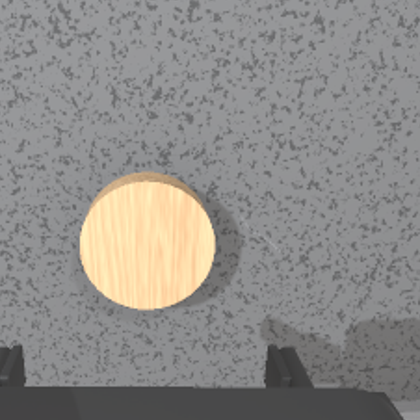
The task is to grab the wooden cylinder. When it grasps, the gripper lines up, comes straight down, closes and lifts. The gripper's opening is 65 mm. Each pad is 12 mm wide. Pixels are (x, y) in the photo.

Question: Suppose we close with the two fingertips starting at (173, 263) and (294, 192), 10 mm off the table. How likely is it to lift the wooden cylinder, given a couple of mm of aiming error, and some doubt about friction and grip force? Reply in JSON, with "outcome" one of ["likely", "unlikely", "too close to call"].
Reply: {"outcome": "unlikely"}
